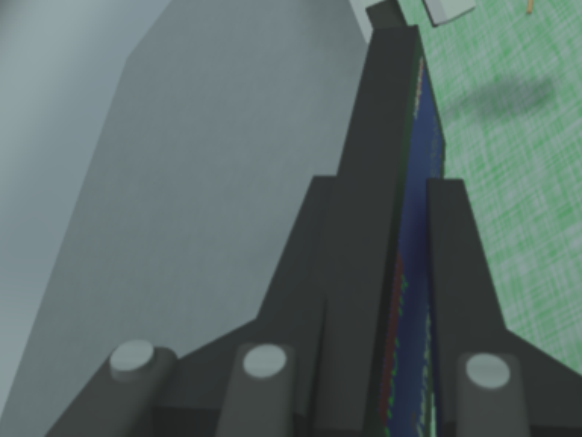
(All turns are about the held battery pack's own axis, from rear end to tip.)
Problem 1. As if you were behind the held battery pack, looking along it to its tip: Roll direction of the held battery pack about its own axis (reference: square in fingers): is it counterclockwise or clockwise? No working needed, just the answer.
counterclockwise
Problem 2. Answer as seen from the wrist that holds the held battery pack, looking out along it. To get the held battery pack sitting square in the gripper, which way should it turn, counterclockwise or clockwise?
clockwise
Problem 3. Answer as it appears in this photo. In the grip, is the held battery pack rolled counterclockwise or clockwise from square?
counterclockwise
